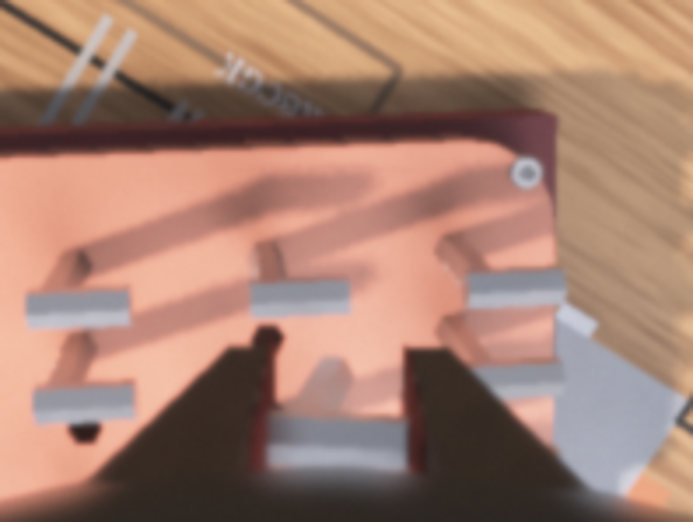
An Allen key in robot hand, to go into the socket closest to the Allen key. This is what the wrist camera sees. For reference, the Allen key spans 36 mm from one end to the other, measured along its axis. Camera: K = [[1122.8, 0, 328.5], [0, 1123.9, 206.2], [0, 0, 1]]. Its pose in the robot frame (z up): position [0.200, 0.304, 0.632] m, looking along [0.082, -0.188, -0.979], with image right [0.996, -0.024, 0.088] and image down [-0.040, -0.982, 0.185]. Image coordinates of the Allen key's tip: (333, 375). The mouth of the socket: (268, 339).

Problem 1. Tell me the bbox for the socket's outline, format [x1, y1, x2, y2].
[250, 323, 285, 355]

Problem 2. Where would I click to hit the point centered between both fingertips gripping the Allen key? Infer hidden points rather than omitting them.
(338, 392)

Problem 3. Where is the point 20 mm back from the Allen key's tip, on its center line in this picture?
(314, 409)

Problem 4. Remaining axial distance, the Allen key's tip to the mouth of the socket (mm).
41.1 mm

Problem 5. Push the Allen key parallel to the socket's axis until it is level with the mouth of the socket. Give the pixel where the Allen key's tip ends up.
(311, 295)

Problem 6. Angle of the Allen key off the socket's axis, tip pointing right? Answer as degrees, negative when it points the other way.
10

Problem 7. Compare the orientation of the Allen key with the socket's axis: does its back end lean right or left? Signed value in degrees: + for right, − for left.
-10

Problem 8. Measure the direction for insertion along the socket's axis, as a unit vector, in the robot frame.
[0.00, 0.00, -1.00]

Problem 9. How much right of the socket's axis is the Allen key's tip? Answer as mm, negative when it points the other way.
8.7

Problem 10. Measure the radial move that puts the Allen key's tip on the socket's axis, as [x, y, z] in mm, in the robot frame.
[-7.6, -7.5, 0.0]

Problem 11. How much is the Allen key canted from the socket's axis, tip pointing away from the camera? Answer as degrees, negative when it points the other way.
10

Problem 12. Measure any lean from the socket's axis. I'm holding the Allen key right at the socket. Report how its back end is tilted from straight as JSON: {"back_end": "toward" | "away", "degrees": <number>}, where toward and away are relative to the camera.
{"back_end": "toward", "degrees": 10}

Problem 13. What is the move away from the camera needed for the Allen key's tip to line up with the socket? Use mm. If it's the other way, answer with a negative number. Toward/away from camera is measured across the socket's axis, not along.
6.2

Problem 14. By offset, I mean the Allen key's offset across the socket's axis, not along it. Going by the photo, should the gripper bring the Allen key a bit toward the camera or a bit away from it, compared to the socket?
A bit away from the camera, 6.2 mm.

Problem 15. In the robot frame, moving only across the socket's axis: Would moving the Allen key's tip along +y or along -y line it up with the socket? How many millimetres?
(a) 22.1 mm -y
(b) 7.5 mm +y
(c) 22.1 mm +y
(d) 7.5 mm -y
d
